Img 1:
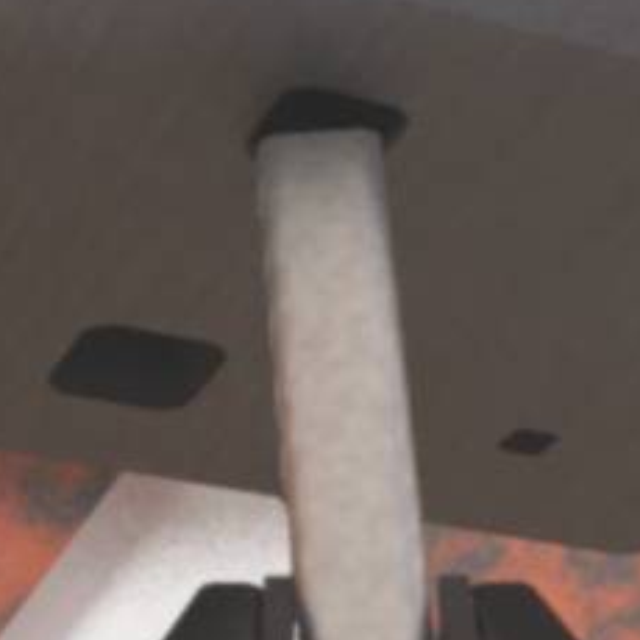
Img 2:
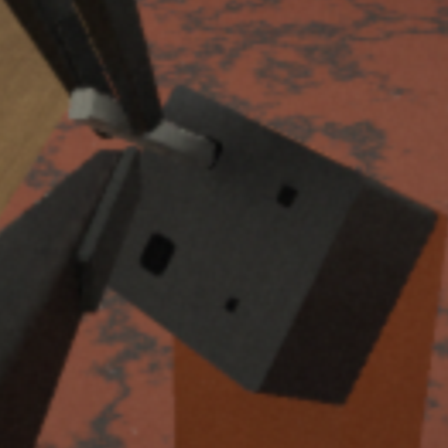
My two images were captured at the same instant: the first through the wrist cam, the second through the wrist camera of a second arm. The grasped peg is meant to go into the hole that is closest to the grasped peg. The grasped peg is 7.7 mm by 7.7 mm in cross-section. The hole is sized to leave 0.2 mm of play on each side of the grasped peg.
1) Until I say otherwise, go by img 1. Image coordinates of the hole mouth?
[325, 134]
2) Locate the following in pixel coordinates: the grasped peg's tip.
[318, 165]
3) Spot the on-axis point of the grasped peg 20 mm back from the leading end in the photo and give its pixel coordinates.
[346, 454]
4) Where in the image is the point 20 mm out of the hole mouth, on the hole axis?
[336, 419]
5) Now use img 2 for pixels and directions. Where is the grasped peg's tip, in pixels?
[203, 154]
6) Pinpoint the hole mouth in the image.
[208, 152]
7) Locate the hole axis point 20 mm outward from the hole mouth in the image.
[161, 132]
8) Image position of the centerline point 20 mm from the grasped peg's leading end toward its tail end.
[158, 136]
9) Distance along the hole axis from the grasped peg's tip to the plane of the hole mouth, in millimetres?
1.6 mm
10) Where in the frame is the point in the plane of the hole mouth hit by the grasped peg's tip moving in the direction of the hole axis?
[206, 156]
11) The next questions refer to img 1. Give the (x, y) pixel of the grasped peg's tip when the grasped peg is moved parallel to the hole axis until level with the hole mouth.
[318, 143]
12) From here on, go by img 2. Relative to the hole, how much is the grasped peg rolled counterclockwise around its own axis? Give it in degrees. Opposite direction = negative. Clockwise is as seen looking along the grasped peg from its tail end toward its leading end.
+25
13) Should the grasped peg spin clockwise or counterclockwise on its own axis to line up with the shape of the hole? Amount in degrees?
25 deg clockwise
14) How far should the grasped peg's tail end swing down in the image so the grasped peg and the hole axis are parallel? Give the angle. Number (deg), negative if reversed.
0
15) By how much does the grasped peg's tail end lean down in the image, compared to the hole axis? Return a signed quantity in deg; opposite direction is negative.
0
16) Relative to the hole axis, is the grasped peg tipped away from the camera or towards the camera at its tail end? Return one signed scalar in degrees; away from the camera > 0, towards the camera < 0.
-3
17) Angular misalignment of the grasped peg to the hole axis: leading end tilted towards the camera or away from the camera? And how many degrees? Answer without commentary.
3 deg away
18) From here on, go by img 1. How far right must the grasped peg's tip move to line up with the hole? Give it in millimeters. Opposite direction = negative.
+0.5
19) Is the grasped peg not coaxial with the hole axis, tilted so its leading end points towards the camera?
yes
